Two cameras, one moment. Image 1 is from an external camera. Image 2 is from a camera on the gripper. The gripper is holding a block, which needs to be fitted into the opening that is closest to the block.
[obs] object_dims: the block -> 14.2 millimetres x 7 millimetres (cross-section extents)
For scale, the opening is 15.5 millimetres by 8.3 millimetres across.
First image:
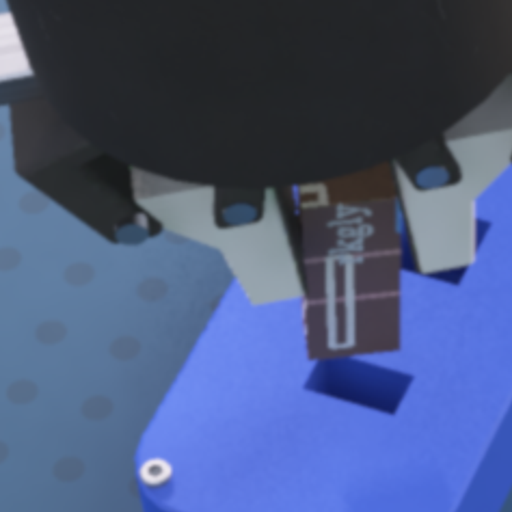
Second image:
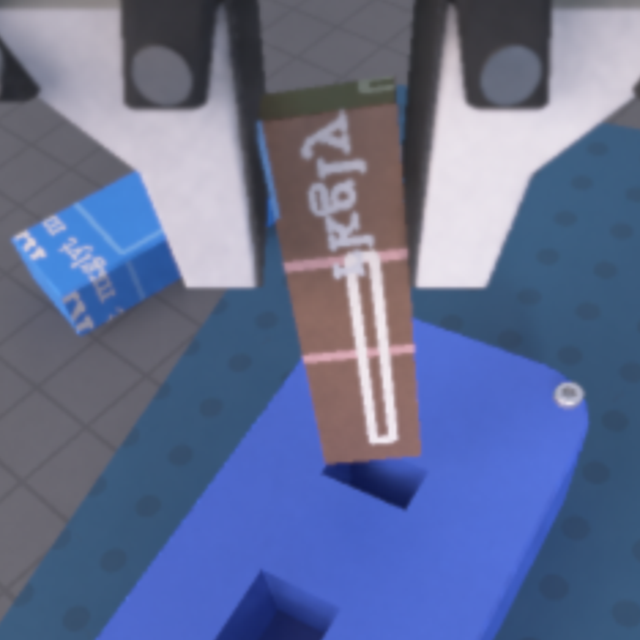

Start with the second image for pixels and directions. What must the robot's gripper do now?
Tilt the block's top 2.1° to the right and 11.8° toward the viewer, pivoting on its tip. Twist it 30.0° clockwise, as seen from its top. Move the block 1.4 mm away from the viewer. Then push it straight in.
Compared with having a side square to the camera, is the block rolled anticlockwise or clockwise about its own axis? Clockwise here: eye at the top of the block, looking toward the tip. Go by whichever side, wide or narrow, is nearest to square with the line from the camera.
Clockwise
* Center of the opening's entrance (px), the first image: (358, 382)
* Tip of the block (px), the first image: (351, 336)
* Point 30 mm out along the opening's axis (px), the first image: (342, 258)
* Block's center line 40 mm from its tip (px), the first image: (348, 208)
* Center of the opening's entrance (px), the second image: (374, 472)
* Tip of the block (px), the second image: (372, 443)
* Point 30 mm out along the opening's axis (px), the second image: (363, 342)
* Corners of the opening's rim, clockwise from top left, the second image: (345, 436), (429, 471), (405, 511), (320, 473)
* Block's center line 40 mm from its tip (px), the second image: (336, 174)
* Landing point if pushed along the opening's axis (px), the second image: (375, 479)
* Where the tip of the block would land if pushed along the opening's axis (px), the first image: (356, 375)
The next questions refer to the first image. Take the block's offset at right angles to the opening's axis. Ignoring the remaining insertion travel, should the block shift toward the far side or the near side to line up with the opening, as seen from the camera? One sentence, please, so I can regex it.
It should shift toward the near side.
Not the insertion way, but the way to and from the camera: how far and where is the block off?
1.4 mm too far from the camera
